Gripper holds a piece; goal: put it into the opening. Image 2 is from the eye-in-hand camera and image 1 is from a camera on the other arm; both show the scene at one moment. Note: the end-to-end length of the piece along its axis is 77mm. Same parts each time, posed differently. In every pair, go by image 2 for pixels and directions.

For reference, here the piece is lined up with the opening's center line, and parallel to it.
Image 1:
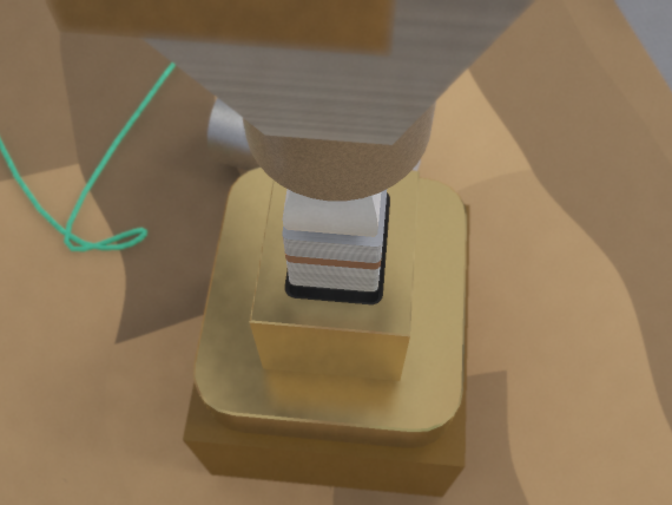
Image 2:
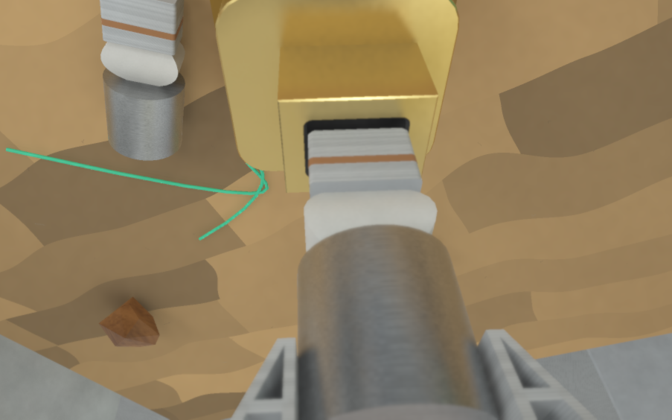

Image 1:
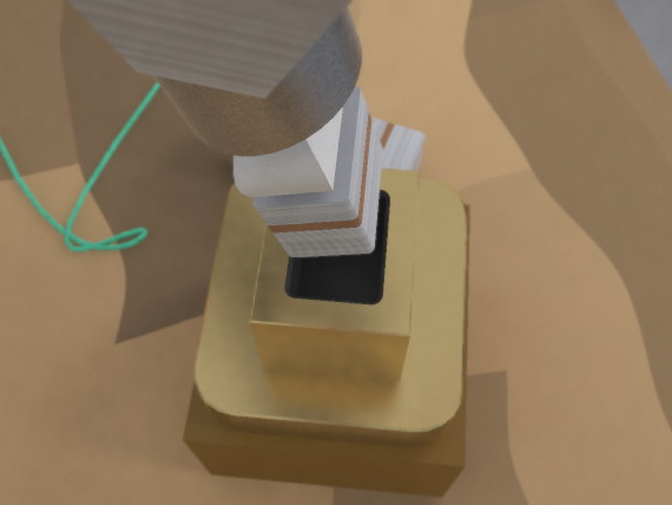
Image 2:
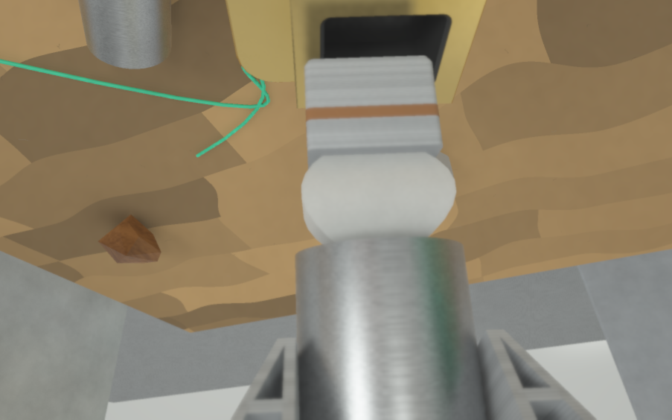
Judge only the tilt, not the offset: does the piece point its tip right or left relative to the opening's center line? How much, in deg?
Right, 3°
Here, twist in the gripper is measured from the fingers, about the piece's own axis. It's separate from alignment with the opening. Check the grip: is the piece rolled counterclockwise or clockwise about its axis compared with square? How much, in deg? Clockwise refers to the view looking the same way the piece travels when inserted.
0°
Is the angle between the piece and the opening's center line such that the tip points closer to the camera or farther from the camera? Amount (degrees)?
Closer, 16°
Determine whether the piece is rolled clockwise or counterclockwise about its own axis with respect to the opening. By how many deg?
0°
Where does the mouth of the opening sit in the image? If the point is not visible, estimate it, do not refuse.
(381, 55)
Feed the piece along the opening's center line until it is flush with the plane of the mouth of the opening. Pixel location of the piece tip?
(360, 58)
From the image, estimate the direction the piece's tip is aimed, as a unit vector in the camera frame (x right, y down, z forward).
[-0.04, -0.95, 0.29]

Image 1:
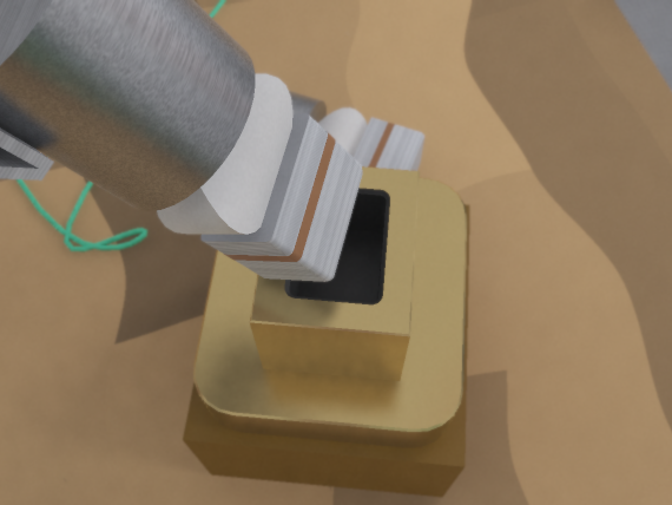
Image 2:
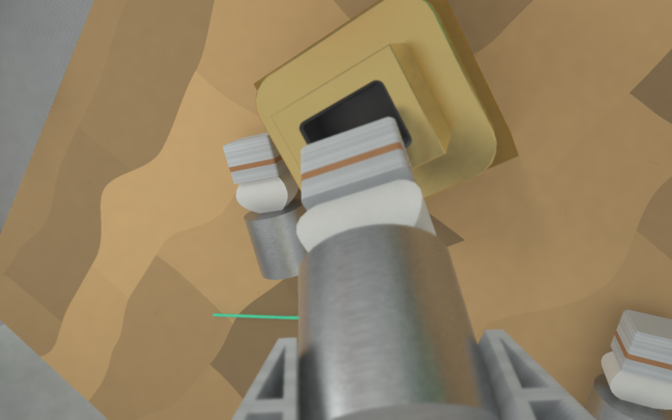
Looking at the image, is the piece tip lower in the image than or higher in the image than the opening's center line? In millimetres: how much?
Lower, 5 mm
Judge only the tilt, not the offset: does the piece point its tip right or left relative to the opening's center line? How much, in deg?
Left, 19°
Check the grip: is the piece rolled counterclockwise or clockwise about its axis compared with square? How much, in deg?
Counterclockwise, 22°
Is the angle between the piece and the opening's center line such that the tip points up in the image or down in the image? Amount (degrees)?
Up, 26°
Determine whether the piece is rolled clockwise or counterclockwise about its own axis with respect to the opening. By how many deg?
Clockwise, 12°
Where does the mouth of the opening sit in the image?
(353, 134)
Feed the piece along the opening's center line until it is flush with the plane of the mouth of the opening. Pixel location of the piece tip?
(361, 149)
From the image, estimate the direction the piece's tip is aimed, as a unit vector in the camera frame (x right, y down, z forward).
[-0.04, -0.71, 0.70]

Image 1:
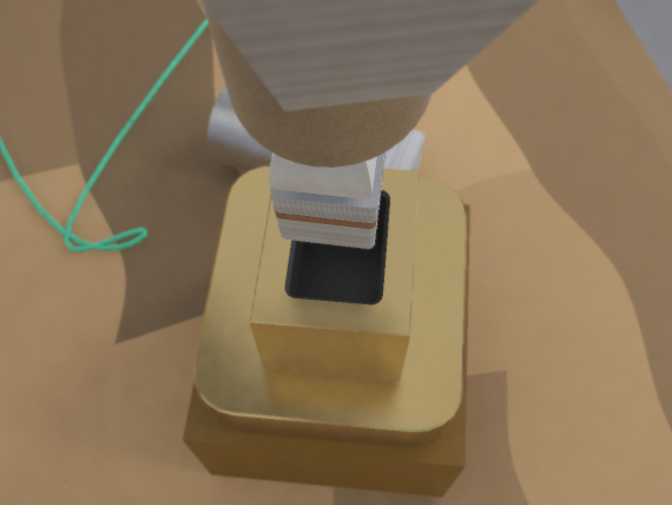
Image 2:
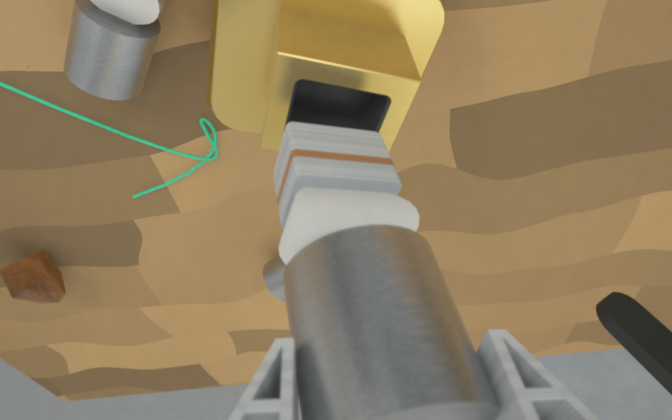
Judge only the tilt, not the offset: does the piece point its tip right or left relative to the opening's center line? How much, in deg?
Left, 8°
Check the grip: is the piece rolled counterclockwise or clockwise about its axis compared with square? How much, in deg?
Clockwise, 16°
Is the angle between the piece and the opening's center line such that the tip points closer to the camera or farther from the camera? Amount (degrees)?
Closer, 2°
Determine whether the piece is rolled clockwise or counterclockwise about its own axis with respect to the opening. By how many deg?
Clockwise, 2°
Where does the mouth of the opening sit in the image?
(336, 117)
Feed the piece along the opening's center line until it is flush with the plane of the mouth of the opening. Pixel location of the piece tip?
(323, 117)
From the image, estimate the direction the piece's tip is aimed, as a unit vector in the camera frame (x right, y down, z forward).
[-0.17, -0.72, 0.67]

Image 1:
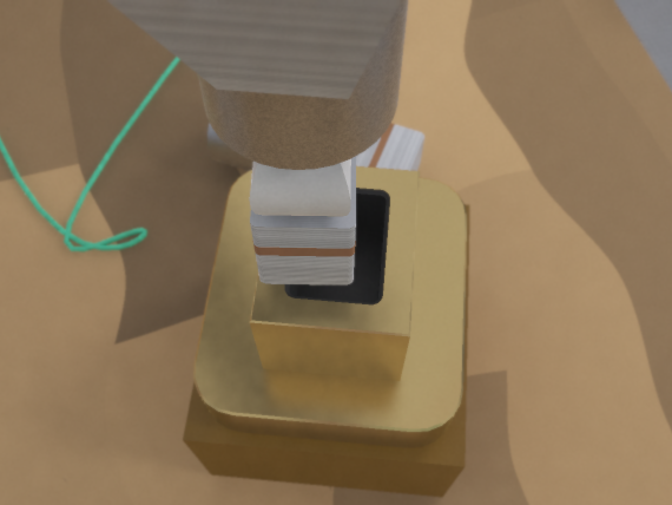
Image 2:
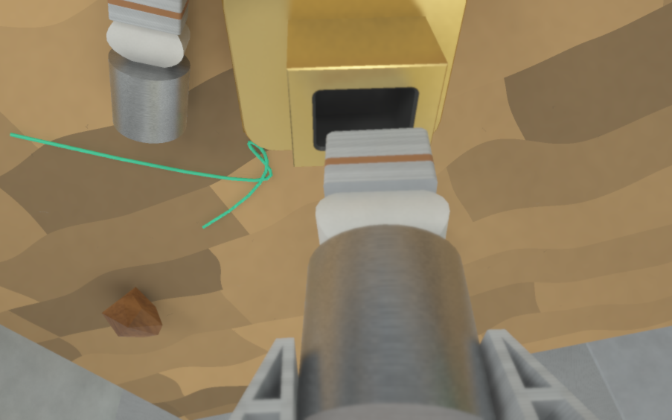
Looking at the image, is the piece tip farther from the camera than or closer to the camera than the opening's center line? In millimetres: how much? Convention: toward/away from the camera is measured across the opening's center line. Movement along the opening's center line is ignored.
Farther, 7 mm
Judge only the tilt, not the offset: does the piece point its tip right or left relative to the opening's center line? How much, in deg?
Right, 5°
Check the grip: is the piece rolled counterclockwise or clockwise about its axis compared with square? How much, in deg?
Counterclockwise, 5°
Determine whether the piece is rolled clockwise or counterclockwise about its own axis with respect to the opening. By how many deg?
Counterclockwise, 5°
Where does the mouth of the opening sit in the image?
(363, 120)
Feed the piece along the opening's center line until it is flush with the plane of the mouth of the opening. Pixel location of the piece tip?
(372, 137)
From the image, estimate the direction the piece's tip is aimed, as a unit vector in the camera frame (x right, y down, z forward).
[0.05, -0.71, 0.70]

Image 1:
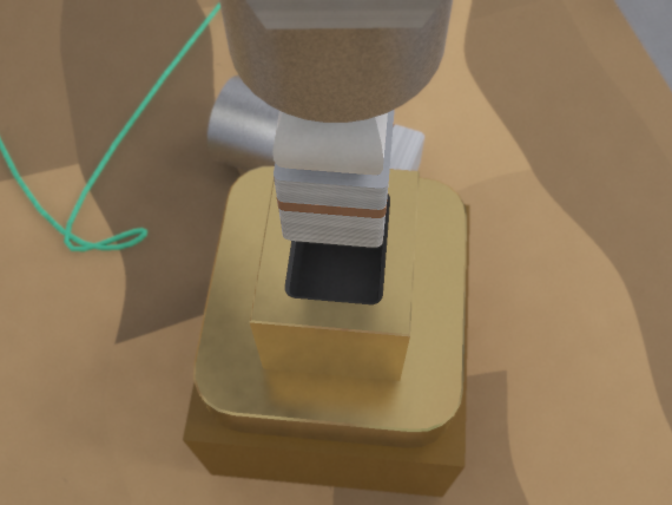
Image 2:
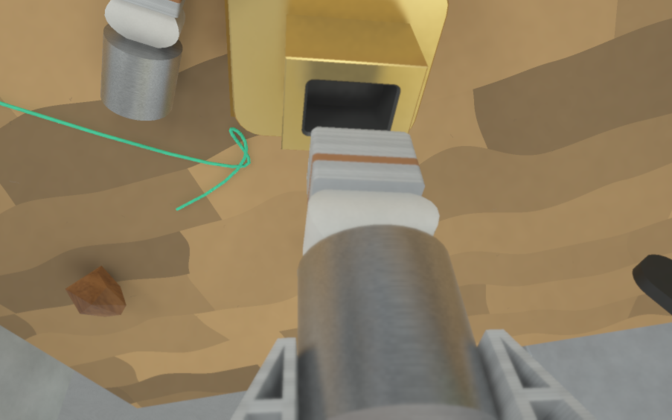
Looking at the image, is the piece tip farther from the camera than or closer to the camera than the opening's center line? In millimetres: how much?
0 mm
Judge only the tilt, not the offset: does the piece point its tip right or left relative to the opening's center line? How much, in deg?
0°
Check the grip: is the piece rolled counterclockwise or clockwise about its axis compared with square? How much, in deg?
Clockwise, 6°
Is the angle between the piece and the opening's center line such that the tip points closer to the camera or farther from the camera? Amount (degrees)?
0°
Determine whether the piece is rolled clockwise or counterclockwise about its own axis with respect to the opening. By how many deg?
0°
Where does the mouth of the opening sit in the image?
(349, 111)
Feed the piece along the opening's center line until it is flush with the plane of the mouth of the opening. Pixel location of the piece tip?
(349, 111)
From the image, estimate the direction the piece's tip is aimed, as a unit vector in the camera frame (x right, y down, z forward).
[-0.04, -0.71, 0.70]
